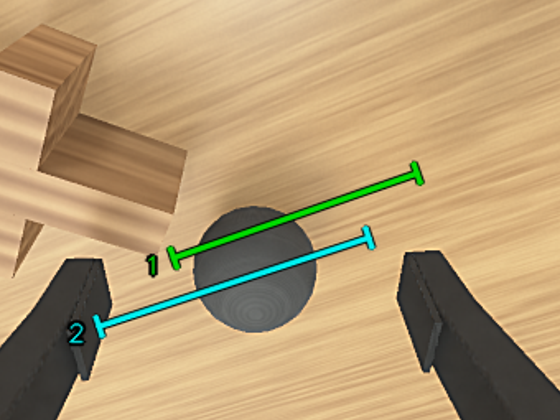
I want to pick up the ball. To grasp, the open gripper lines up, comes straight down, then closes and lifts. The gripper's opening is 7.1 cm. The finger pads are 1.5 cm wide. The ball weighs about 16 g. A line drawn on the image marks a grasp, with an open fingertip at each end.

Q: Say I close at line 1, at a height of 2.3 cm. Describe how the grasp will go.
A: A finger catches its edge, and pushes it aside.
